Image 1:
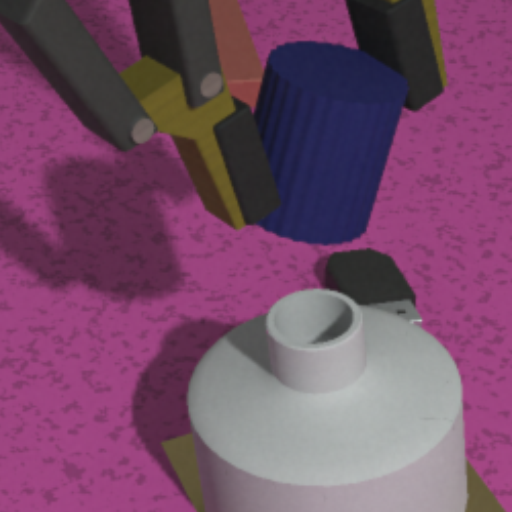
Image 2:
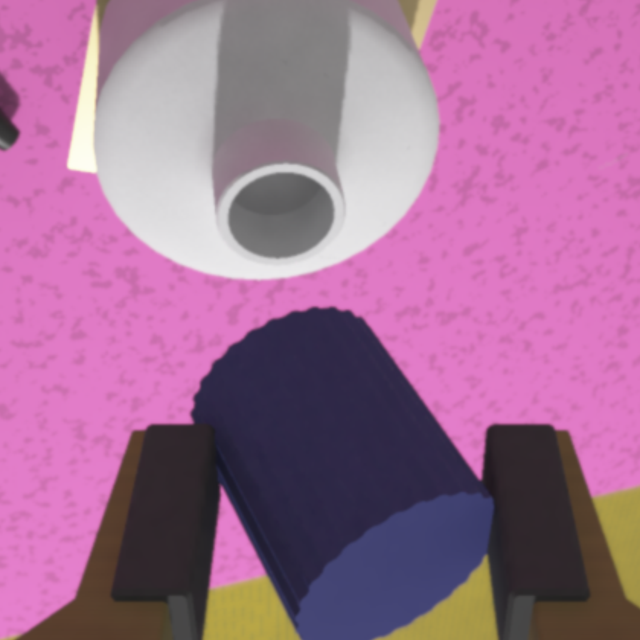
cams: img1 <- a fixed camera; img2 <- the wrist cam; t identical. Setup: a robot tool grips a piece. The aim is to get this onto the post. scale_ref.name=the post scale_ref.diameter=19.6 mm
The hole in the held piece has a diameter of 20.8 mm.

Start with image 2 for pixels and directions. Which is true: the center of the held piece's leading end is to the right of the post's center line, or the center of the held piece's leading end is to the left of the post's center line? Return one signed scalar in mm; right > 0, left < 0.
-3.0
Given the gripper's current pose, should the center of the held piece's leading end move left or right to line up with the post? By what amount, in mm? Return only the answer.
3.0 mm right
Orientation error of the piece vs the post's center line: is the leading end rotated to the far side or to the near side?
Near side
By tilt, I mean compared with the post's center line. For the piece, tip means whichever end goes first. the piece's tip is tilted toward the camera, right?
yes
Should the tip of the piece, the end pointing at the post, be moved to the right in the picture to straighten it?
Yes
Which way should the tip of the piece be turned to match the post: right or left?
Right
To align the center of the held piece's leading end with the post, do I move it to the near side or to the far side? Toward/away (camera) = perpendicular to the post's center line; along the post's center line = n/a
Near side
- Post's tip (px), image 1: (313, 318)
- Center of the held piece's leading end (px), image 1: (300, 209)
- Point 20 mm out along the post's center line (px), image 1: (304, 240)
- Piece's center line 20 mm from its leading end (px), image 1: (324, 118)
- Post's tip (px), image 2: (281, 216)
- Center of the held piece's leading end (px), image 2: (285, 383)
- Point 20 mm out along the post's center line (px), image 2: (296, 304)
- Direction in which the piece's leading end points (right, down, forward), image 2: [-0.46, -0.60, 0.65]
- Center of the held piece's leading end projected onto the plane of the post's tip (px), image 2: (264, 236)
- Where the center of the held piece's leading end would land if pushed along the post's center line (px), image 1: (313, 331)
